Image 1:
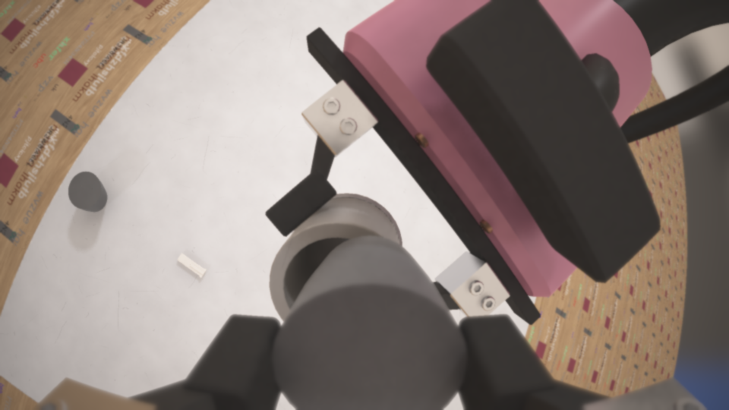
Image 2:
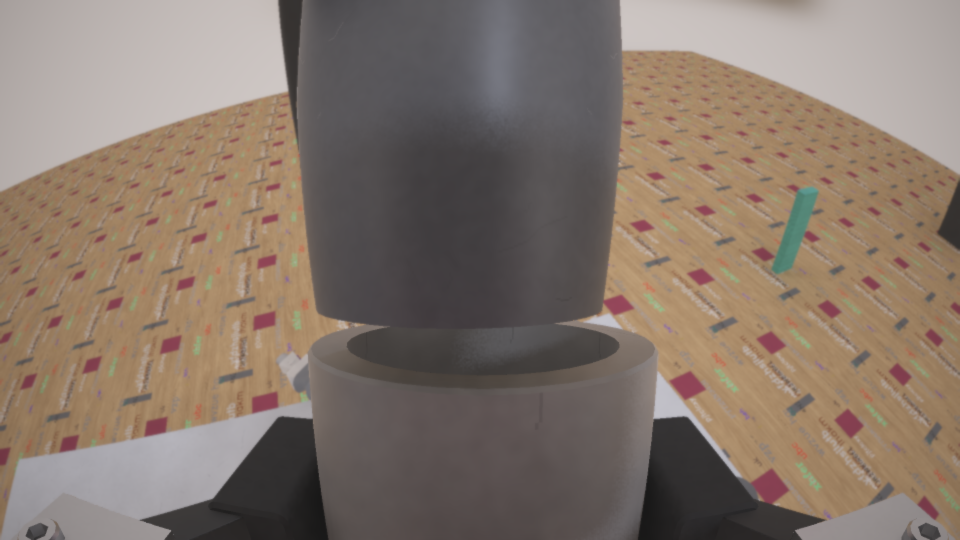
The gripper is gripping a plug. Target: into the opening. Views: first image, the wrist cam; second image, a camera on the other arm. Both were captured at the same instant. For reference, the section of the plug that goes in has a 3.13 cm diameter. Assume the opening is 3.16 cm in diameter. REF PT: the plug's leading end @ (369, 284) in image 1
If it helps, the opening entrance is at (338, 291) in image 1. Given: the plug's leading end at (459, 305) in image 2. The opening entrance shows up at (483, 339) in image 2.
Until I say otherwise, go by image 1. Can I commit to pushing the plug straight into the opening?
No. Move the plug 8.3 mm left and 5.2 mm farther from the camera. Then push it straight in.
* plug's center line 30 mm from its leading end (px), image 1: (369, 348)
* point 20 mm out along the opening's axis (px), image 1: (331, 326)
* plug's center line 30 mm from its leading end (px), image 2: (461, 13)
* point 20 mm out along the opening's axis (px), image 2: (483, 168)
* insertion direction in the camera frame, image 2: [0.00, 1.00, 0.04]
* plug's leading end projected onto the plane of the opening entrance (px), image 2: (459, 358)
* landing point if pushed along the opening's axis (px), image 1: (369, 277)

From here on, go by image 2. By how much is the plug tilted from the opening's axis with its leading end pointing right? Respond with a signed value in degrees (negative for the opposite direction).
0.0
